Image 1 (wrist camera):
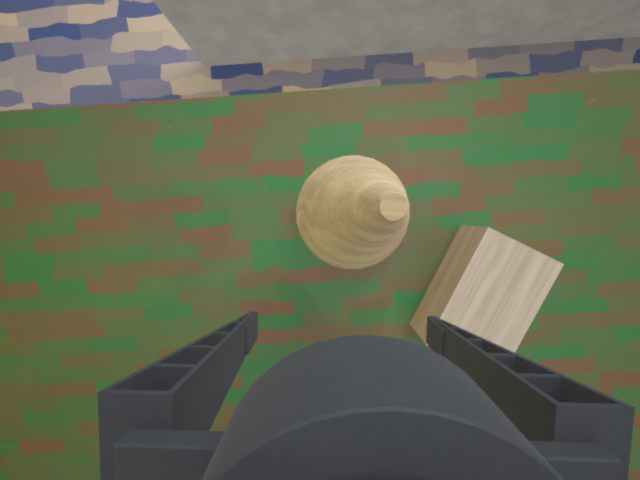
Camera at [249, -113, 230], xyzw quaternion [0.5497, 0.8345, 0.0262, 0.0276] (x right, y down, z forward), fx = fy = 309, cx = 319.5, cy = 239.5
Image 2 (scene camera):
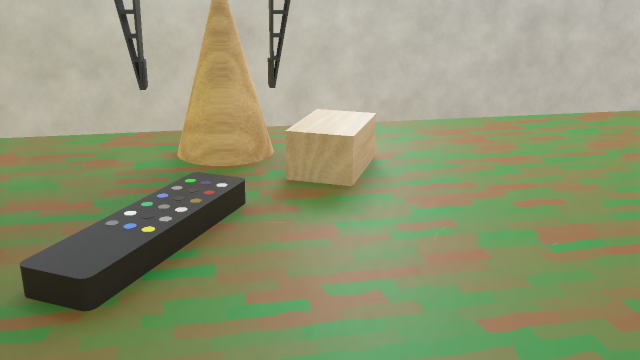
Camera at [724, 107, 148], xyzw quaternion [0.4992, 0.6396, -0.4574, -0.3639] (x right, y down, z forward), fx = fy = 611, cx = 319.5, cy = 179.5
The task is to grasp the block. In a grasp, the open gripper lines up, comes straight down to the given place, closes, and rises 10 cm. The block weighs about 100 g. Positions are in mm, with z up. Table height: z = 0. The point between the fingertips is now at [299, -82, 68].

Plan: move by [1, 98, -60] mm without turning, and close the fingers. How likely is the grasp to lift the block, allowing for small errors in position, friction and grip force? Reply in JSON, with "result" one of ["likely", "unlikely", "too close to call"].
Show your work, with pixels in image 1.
Open fingertips: [398, 349] and [522, 353]
Their height above the table: 9 mm
Way in: clear.
The fingers overlap it by 30 mm from their tips.
They meet a corner or a slope.
That's too steep for friction to hold.
Answer: {"result": "unlikely"}

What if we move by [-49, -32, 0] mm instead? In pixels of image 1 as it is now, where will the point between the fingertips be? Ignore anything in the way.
[322, 219]

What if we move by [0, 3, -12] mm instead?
[345, 321]
